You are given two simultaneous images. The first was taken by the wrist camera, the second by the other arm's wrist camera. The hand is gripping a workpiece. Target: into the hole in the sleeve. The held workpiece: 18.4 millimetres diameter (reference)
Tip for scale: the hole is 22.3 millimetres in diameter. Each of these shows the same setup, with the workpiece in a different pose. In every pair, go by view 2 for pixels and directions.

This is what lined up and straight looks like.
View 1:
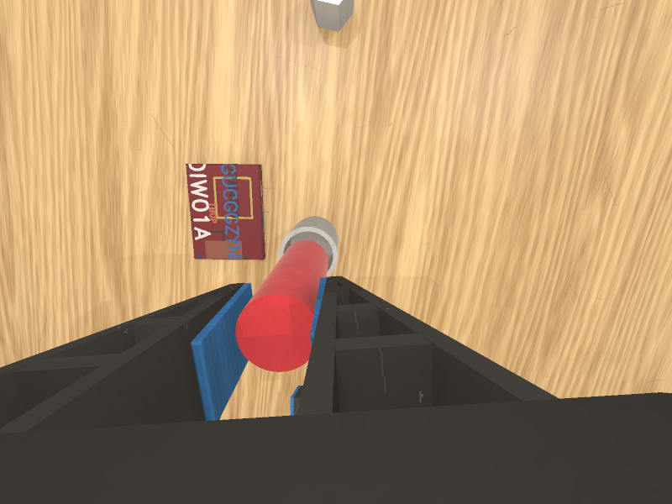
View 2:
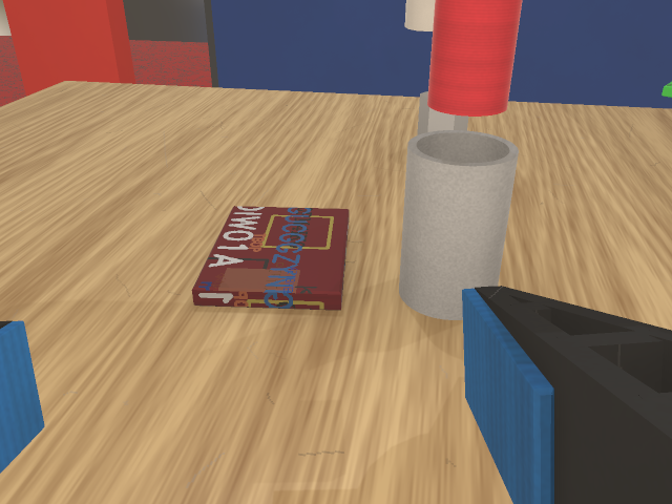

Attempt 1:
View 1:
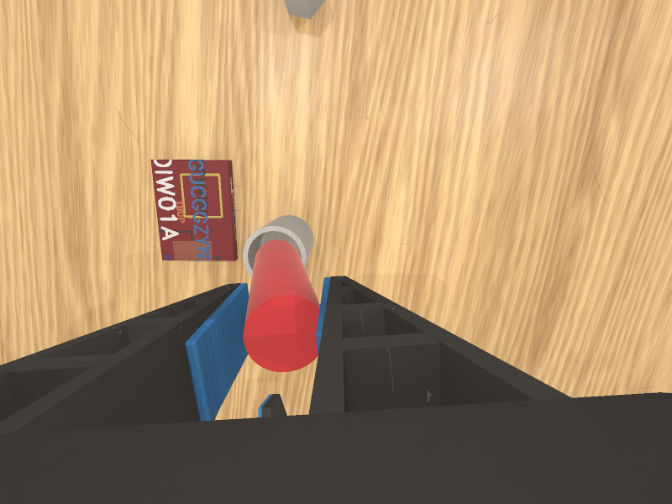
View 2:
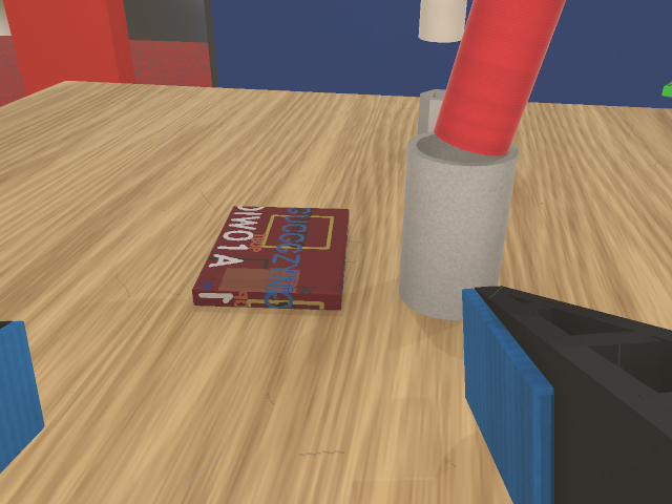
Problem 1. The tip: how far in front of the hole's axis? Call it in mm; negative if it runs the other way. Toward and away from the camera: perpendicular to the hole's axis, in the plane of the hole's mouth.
+1

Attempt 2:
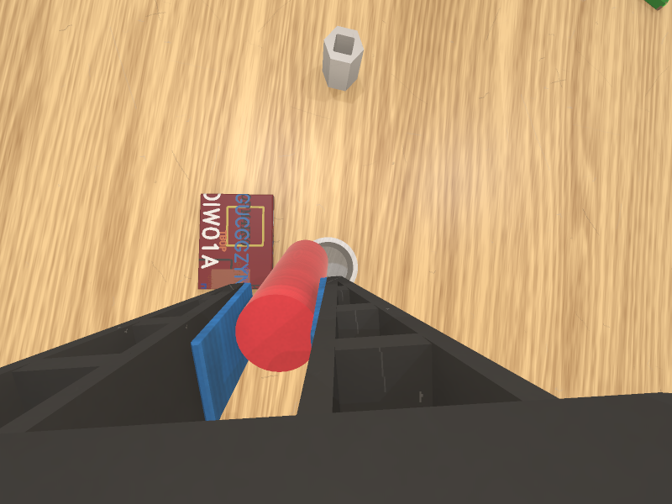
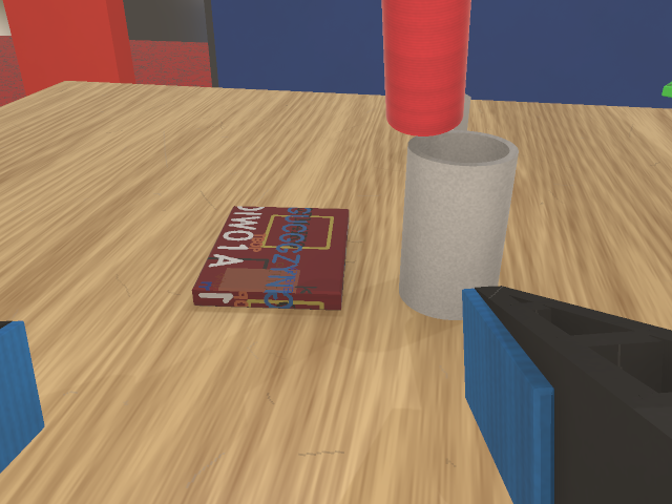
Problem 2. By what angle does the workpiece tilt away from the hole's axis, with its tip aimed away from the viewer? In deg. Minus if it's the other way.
+17
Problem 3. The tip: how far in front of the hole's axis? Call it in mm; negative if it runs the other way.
-1

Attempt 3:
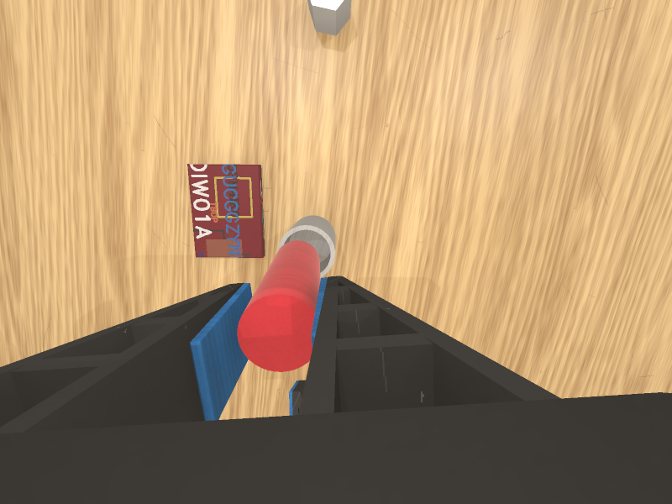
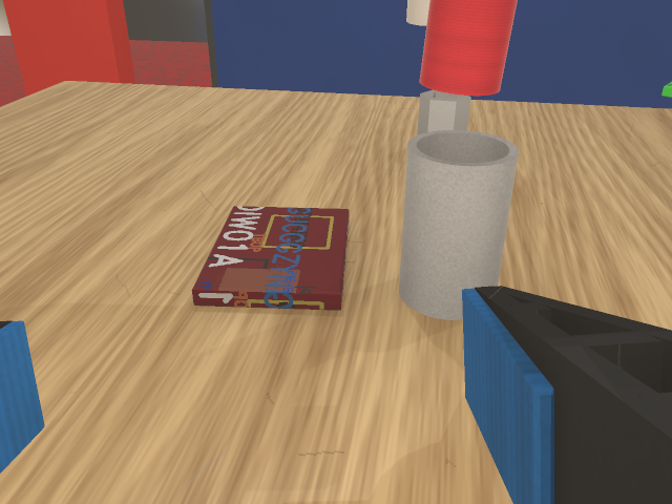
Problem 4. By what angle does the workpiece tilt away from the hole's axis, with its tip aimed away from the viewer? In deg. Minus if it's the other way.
-1
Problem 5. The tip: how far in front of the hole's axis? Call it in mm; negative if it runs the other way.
+1

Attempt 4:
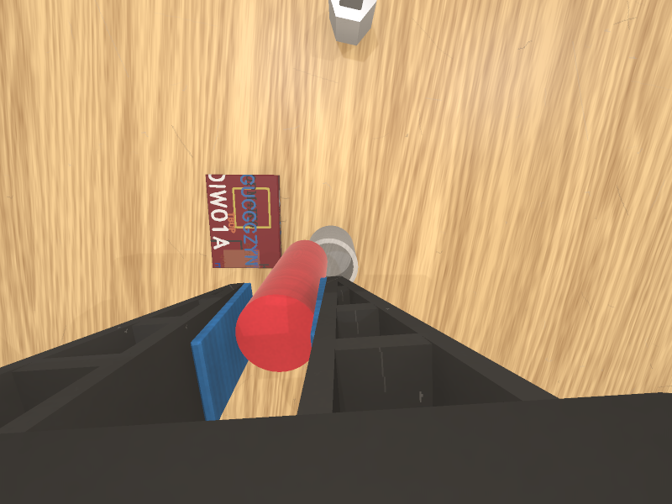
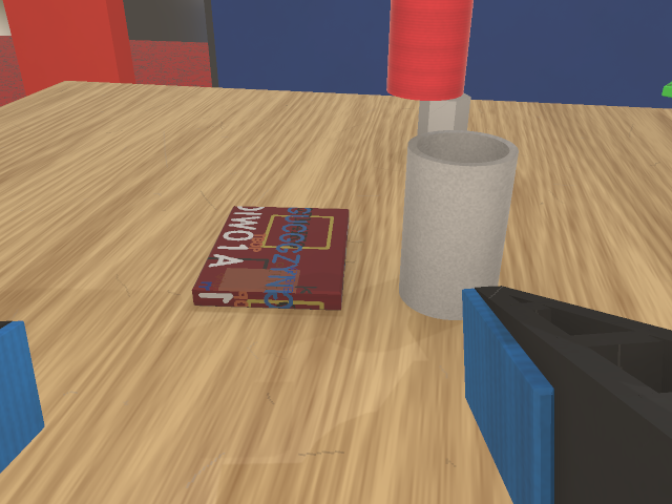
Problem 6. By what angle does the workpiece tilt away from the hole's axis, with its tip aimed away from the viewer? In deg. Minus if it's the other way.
0
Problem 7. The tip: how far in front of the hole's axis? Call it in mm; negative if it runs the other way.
-4
